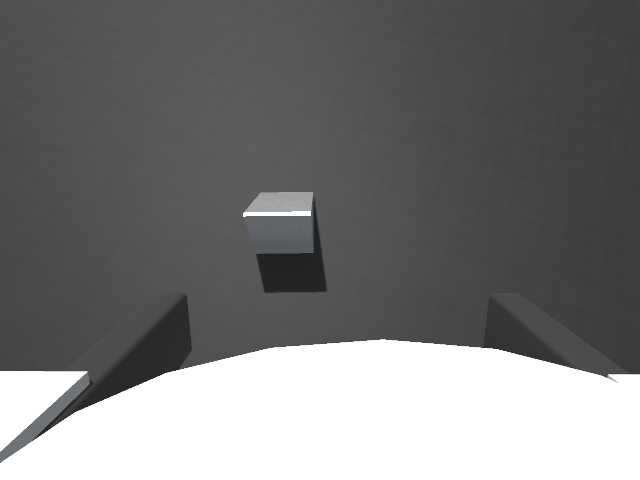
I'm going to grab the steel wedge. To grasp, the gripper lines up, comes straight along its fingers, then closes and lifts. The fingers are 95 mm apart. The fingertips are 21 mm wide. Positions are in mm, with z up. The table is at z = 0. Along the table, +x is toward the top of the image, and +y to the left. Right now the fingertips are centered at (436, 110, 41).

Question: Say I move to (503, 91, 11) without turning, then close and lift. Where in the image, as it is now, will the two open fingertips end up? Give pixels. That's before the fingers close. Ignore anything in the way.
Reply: (275, 209) and (468, 209)

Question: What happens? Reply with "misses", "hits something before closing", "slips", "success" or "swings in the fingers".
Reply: hits something before closing

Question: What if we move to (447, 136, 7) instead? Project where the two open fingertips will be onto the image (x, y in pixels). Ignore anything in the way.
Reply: (162, 321) and (387, 322)

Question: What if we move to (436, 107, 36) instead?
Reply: (207, 326) and (489, 327)

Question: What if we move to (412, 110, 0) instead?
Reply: (213, 413) and (458, 415)

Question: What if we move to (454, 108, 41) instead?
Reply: (208, 271) and (478, 271)

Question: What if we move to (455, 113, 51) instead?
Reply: (185, 254) and (473, 255)
